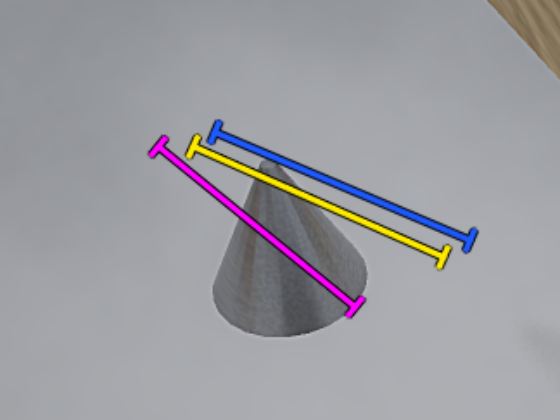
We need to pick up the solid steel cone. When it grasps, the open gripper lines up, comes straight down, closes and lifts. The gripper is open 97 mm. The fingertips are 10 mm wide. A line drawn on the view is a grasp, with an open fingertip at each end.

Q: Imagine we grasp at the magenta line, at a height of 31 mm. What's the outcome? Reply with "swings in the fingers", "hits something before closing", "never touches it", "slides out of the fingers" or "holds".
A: slides out of the fingers
